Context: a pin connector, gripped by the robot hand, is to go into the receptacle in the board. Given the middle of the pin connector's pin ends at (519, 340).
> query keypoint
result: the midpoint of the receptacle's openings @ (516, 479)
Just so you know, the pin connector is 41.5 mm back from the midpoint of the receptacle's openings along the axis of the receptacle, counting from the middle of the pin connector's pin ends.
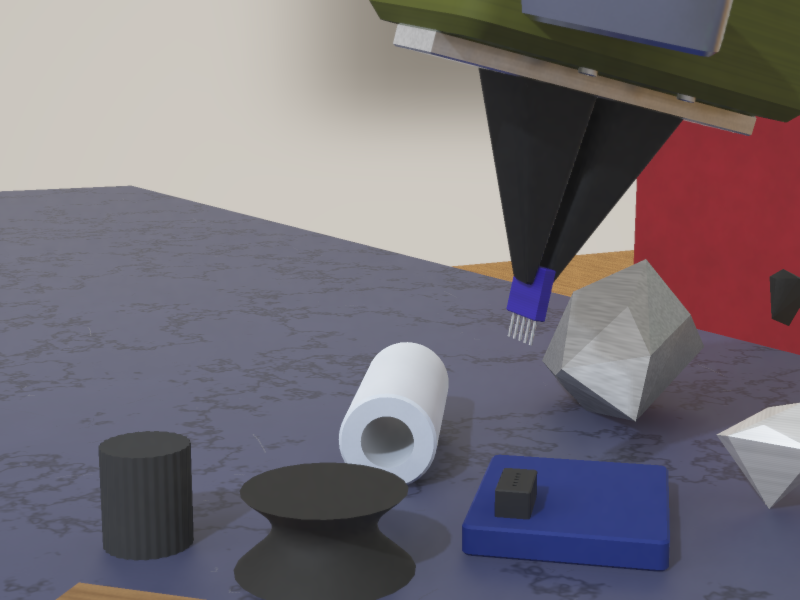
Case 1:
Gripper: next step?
Tilt the pin connector's tail end 11° left and 4° towards the camera, pivoting on its tip. Turn it 43° clockwise, as seen from its tail end. Then guide it straight in.
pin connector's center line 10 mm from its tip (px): (527, 306)
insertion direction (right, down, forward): [0.00, 0.98, 0.18]
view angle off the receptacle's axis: 71°
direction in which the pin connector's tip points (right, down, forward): [-0.20, 0.97, 0.14]
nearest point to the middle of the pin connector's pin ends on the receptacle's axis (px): (519, 340)
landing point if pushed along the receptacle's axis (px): (516, 479)
